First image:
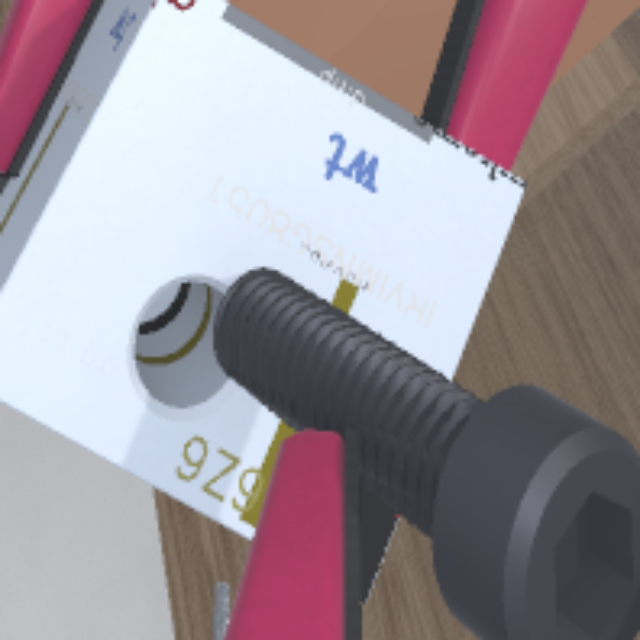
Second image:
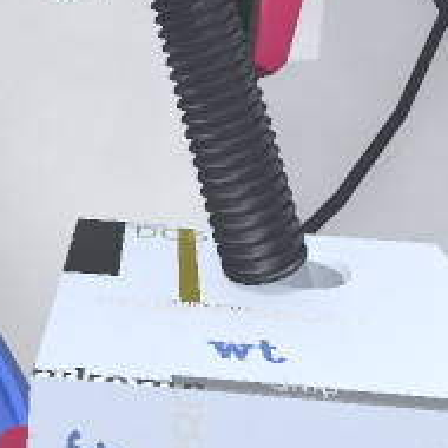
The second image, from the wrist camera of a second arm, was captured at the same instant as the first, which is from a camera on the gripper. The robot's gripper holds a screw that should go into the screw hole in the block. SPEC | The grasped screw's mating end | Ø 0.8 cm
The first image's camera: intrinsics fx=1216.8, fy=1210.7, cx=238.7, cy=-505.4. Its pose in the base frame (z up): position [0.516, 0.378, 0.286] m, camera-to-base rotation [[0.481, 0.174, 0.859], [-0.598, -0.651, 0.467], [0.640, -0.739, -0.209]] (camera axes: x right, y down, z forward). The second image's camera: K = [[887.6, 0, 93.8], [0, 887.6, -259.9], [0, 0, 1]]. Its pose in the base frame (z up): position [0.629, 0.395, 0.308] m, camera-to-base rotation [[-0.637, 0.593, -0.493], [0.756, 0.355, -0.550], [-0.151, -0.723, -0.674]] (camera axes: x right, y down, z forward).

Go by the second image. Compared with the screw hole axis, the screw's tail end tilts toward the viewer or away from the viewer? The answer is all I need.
Toward

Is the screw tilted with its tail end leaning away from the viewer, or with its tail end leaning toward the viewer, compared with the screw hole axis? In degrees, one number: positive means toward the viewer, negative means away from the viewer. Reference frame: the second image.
+7

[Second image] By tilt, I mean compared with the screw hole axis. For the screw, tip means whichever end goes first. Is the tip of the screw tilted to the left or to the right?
The tip is tilted to the right.

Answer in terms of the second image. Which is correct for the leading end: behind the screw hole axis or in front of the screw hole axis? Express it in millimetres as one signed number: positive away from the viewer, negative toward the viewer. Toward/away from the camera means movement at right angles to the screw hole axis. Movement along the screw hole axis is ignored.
-4.1

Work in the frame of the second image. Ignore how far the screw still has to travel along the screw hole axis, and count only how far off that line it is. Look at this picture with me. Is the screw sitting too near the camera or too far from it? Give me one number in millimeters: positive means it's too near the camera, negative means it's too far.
+4.1 mm

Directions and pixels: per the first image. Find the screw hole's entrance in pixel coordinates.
(190, 347)

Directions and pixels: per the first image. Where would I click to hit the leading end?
(253, 322)

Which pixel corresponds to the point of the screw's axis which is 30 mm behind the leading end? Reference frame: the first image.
(551, 534)

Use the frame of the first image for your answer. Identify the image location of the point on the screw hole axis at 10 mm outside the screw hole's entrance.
(225, 400)

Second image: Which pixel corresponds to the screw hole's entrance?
(296, 266)

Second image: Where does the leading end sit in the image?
(266, 262)

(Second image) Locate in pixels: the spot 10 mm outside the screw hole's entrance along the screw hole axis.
(296, 150)

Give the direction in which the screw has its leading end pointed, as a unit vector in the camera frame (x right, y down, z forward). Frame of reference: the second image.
[0.27, 0.95, -0.13]

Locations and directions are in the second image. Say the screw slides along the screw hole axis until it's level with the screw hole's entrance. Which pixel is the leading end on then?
(265, 280)

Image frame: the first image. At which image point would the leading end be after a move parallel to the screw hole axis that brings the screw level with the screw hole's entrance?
(247, 315)
